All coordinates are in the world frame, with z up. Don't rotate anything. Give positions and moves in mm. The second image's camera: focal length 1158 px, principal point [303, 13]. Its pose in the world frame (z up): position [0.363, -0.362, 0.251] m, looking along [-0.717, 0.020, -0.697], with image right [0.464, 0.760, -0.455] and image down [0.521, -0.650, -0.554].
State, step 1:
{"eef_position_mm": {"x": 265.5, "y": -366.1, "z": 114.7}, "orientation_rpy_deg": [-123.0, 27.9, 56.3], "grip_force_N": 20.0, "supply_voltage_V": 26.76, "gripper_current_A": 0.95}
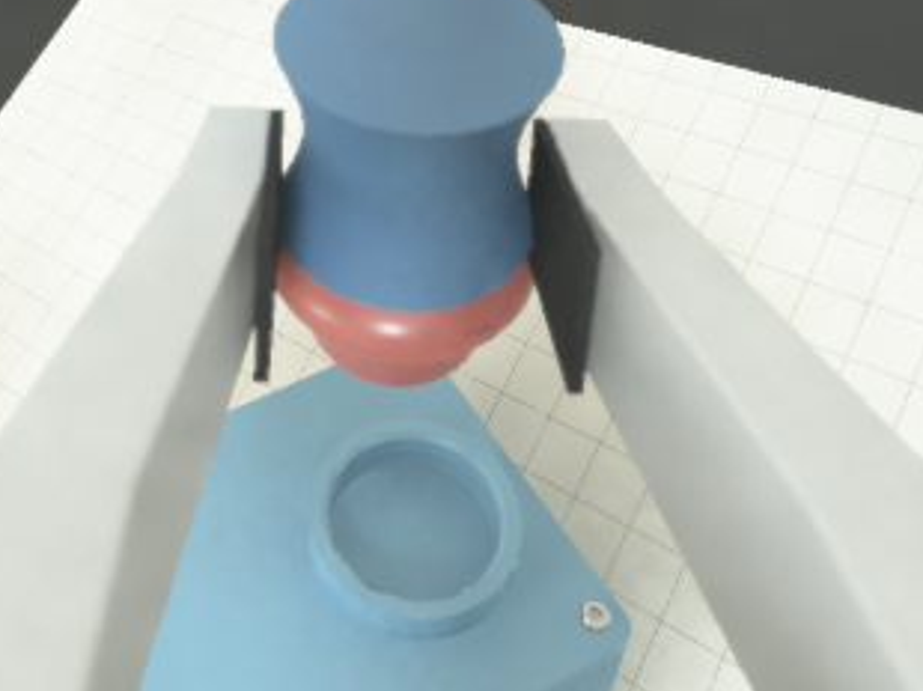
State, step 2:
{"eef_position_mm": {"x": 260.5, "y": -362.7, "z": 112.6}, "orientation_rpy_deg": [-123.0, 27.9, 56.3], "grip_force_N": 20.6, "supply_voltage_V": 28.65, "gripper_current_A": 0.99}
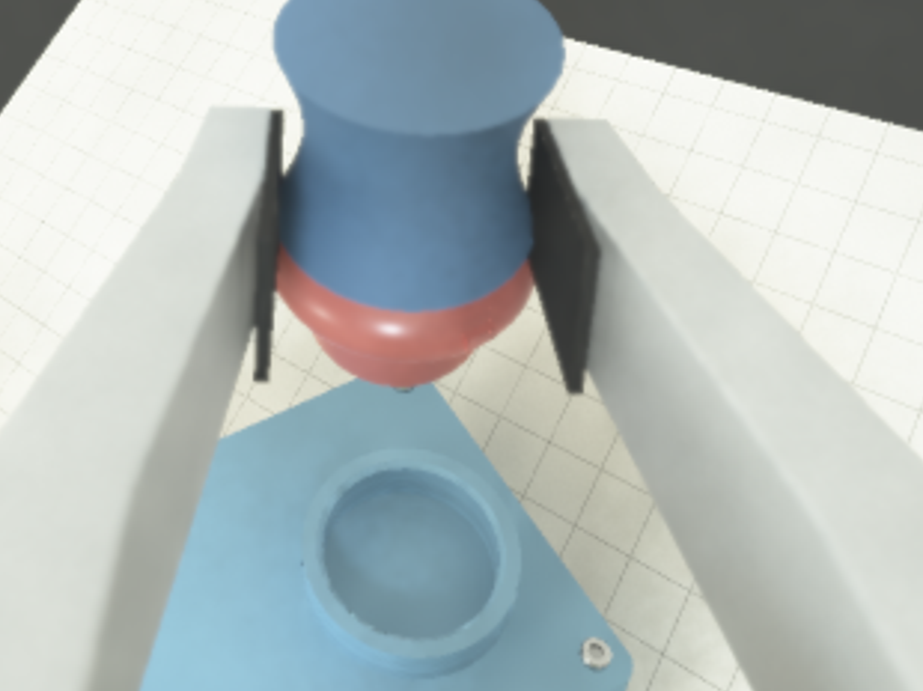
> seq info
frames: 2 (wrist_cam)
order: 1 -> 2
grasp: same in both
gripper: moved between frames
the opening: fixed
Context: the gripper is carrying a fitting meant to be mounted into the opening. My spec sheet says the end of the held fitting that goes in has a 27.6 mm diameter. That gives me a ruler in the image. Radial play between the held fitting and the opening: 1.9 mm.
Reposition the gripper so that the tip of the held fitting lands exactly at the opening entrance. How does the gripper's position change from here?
{"x": 10.6, "y": -26.0, "z": -42.6}
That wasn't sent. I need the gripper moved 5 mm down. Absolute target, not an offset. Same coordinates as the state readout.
{"x": 260.5, "y": -362.7, "z": 107.6}
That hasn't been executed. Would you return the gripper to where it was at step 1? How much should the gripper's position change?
{"x": 5.0, "y": -3.4, "z": 2.1}
